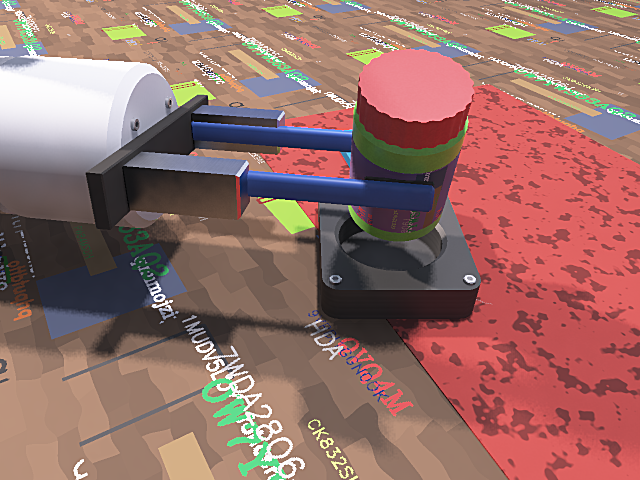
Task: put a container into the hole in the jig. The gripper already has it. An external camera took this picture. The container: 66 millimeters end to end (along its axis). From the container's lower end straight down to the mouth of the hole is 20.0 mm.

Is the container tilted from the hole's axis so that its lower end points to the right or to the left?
left
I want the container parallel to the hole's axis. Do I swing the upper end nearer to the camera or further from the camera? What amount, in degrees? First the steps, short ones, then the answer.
If it were straight, the container would be seen about 57° from end-on
It's seen about 40° from end-on
Its upper end leans 57 - 40 = 17° nearer to the camera, so its lower end points further from the camera
Final answer: further, 17°
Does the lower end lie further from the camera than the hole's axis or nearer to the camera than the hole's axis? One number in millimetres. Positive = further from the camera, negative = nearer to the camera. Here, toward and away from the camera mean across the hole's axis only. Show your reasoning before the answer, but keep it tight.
Lower end at (394, 206), hole at (390, 234)
Gap along the axis ≈ 20.0 mm
Pushed straight in, it lands at (389, 241)
Its miss has a component of 7.5 px nearer to the camera
Scale that way ≈ 1.26 px/mm
Offset = 7.5 / 1.26 = 6.0 mm
Final answer: -6.0
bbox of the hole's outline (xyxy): [338, 205, 442, 267]
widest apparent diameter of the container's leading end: 85 px
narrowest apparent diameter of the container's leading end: 65 px
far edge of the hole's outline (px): (394, 206)
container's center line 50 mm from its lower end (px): (409, 119)
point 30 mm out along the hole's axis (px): (397, 180)
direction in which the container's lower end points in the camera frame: [0.00, 0.58, 0.81]
